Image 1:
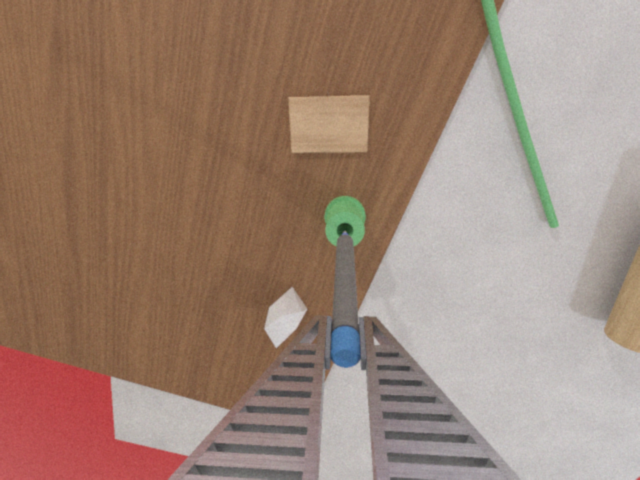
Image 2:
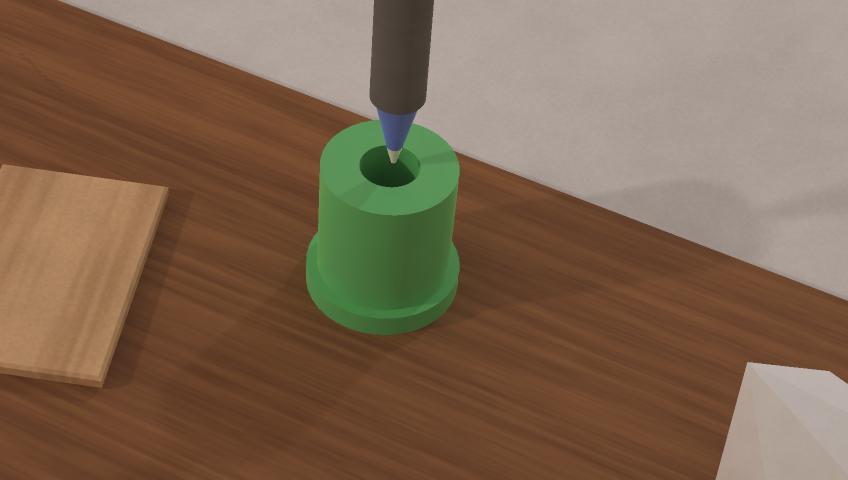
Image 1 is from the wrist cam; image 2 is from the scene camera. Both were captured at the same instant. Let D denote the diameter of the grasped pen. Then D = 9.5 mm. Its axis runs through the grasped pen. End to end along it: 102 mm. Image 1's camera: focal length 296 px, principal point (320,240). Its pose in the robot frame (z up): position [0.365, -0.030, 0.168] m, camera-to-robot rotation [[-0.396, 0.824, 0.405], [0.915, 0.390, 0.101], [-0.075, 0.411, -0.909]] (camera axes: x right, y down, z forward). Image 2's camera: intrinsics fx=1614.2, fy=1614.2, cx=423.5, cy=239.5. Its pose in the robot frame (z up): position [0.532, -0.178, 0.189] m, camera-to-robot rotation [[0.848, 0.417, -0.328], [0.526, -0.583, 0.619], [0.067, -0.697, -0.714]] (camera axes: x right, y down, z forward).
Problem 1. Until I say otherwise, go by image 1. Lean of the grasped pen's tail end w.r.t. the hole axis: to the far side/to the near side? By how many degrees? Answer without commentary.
Near side, 0.4 degrees
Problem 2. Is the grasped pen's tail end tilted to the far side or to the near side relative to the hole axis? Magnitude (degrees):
Near side, 0.4 degrees
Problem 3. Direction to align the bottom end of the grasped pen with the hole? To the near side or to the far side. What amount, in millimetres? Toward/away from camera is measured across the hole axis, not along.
Near side, 0.6 mm
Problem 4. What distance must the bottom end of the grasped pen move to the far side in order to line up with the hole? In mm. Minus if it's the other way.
-0.6
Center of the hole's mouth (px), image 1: (344,230)
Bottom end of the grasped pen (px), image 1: (344,232)
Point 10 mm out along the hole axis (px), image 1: (344,237)
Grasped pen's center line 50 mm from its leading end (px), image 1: (345,273)
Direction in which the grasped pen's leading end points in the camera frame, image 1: [0.08, -0.41, 0.91]
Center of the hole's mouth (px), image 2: (389,166)
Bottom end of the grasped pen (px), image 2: (393,161)
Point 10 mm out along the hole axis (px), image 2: (392,123)
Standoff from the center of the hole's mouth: 1.2 mm
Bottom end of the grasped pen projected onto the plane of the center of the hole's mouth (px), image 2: (393,166)
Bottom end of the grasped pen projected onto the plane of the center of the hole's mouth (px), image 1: (344,231)
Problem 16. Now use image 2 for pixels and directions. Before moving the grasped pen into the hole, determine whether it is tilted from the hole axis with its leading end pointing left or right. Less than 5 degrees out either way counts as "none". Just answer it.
none
